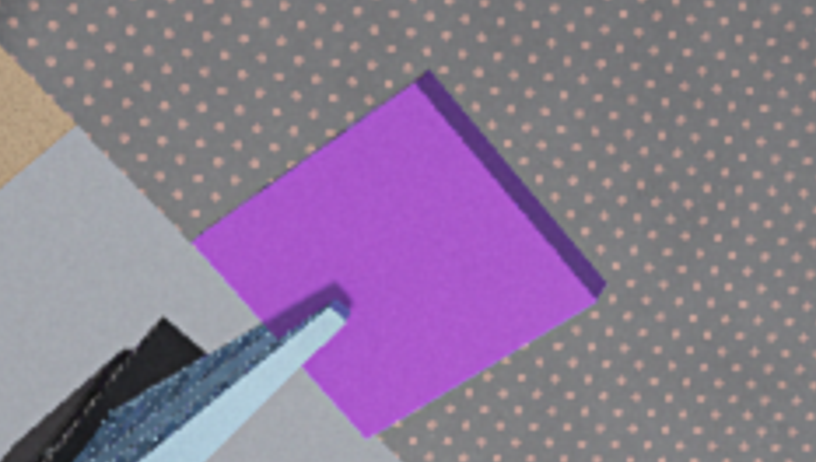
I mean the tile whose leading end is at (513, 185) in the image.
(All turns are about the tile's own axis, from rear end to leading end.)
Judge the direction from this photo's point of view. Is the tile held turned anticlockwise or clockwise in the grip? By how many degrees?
5 degrees clockwise
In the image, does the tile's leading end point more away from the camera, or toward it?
toward
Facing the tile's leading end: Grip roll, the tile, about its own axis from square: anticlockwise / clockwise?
clockwise
